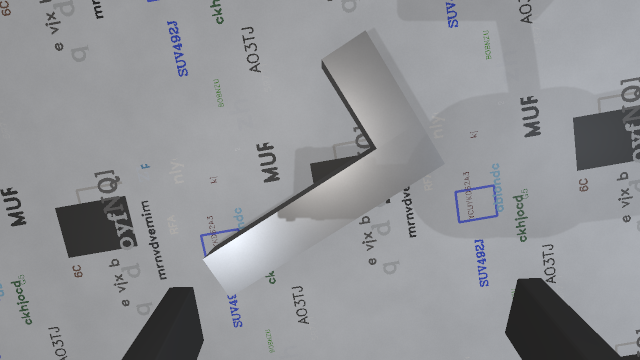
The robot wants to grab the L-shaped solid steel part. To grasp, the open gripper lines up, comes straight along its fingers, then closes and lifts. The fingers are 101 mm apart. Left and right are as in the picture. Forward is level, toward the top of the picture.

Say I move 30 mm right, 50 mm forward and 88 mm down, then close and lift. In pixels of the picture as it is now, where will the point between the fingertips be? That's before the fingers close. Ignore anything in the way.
(394, 147)

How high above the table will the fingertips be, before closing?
25 mm

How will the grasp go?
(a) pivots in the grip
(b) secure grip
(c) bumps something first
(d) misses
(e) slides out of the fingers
e
